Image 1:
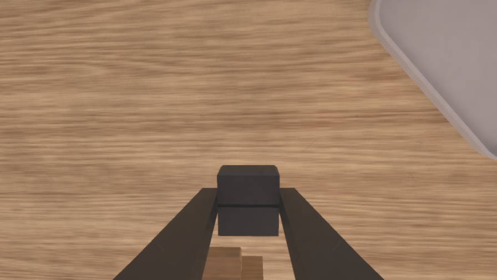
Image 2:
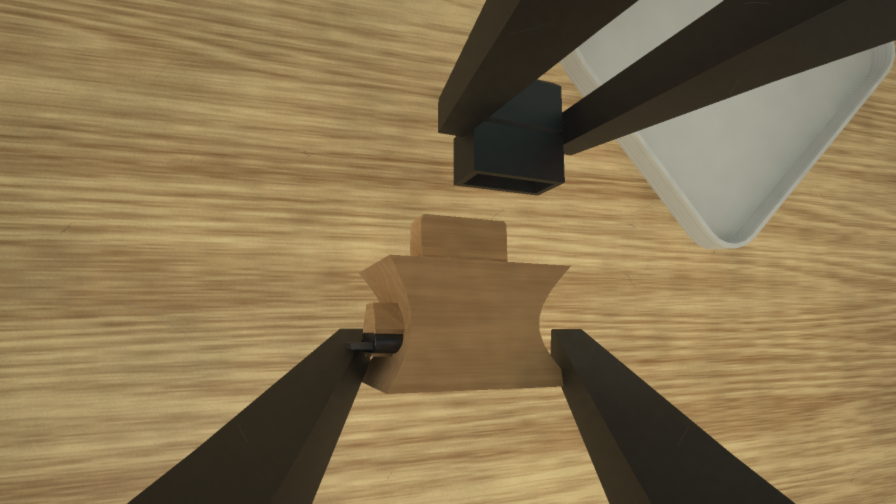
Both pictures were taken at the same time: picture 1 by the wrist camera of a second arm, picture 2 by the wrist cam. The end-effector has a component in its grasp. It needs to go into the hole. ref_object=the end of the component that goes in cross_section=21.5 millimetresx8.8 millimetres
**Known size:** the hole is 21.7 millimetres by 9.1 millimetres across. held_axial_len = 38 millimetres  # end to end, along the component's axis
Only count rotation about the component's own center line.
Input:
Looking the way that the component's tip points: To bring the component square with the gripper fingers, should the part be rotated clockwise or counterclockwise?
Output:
Counterclockwise
